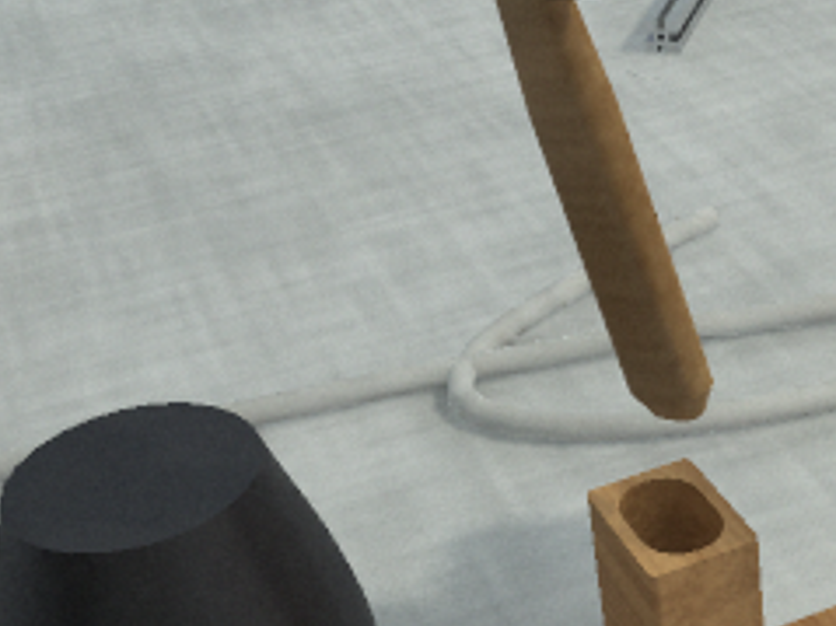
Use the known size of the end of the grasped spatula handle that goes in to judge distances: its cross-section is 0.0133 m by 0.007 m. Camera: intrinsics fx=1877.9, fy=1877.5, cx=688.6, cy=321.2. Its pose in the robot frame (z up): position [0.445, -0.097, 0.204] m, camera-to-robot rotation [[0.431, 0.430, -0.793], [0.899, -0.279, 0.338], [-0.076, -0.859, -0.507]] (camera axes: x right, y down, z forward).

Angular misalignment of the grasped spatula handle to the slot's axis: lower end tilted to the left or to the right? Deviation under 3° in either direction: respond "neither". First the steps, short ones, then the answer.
Lower end at (680, 411)
50 mm back along its center line: (556, 61)
If it were straight, that would be at (646, 59)
The difference has a component of 91.6 px to the left
At about 8.35 px/mm, that's 91.6 / 8.35 = 11.0 mm
Its back end leans asin(11.0 / 50) = 13° that way, so its lower end points to the right
=> right
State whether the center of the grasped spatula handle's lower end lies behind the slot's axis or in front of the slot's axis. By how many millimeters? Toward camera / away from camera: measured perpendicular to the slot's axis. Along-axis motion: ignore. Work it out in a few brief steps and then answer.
Lower end at (680, 411), slot at (670, 514)
Gap along the axis ≈ 15.9 mm
Pushed straight in, it lands at (689, 509)
Its miss has a component of 4.1 px away from the viewer
Scale that way ≈ 4.37 px/mm
Offset = 4.1 / 4.37 = 0.9 mm
=> behind, 0.9 mm
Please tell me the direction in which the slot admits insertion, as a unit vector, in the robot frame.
[0.00, 0.00, -1.00]
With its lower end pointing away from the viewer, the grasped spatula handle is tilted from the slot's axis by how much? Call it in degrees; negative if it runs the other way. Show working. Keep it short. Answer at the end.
If it were straight, the grasped spatula handle would be seen about 57° from end-on
It's seen about 64° from end-on
Its back end leans 64 - 57 = 7° away from the viewer, so its lower end points toward the viewer
=> -7
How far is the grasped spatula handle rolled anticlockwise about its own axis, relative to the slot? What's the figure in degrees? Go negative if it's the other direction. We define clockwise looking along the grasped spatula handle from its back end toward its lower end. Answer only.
+23
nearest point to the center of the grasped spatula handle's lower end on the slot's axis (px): (660, 417)
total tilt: 14°
